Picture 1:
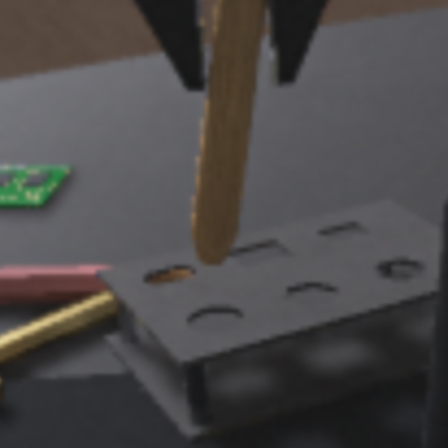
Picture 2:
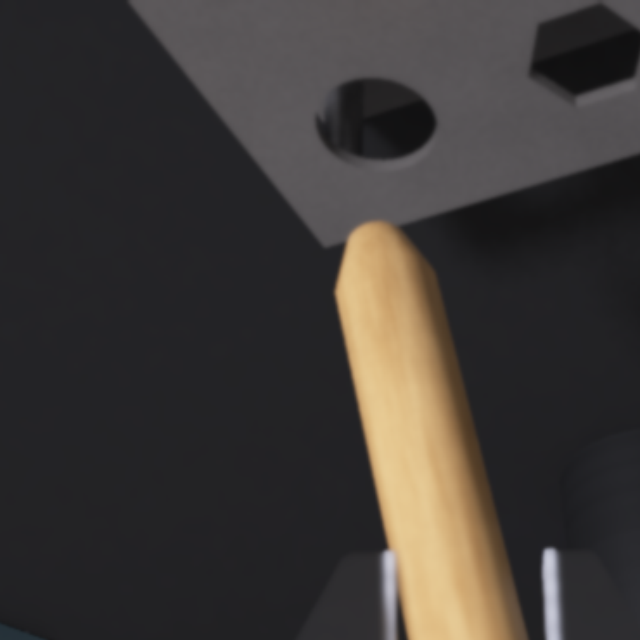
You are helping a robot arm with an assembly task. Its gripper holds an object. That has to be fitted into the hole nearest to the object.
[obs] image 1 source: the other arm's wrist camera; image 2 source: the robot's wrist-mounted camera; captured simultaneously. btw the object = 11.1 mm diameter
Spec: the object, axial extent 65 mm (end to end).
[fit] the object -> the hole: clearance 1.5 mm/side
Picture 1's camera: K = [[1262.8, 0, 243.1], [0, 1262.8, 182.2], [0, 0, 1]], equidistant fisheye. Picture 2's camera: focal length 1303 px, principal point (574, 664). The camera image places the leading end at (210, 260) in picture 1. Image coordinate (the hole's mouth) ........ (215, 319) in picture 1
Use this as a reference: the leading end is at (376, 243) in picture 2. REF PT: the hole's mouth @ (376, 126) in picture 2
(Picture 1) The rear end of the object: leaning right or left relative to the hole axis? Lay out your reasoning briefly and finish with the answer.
Leading end at (210, 260)
50 mm back along its center line: (235, 53)
If it were straight, that would be at (194, 54)
The difference has a component of 41.9 px right
At about 4.47 px/mm, that's 41.9 / 4.47 = 9.4 mm
Its rear end leans asin(9.4 / 50) = 11° that way, so its leading end points left
=> Right
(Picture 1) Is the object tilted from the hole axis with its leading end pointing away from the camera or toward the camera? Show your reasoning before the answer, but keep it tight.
If it were straight, the object would be seen about 66° from end-on
It's seen about 69° from end-on
Its rear end leans 69 - 66 = 3° away from the camera, so its leading end points toward the camera
=> Toward
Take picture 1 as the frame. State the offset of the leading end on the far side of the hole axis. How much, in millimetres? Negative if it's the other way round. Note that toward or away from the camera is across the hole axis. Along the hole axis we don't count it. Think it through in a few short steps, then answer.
Picture 1: leading end at (210, 260), hole at (215, 319)
Picture 2: leading end at (376, 243), hole at (376, 126)
Let g be the gap along the axis, d the offset away from picture 1's camera, and s the offset to the right in picture 1
s ≈ 0.0 mm
In picture 1 it looks 14.0 mm out along the axis: 0.89 g + 0.45 d = 14.0
In picture 2 it looks 12.2 mm out along the axis: 0.7 g - 0.71 d - 0.08 s = 12.2
Solving: g = 16.3 mm, d = -1.1 mm
=> -1.1
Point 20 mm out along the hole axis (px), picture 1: (209, 243)
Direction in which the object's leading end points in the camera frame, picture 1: [-0.12, 0.95, 0.30]
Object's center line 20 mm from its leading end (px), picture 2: (409, 384)
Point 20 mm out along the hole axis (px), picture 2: (375, 263)
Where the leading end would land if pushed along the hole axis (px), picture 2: (378, 133)
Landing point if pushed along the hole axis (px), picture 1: (216, 321)
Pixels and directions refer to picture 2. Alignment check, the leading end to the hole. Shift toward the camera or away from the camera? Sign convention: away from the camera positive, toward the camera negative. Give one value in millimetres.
-1.1
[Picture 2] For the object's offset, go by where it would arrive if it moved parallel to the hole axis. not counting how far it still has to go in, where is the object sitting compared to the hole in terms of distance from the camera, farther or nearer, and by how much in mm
farther, 1.1 mm
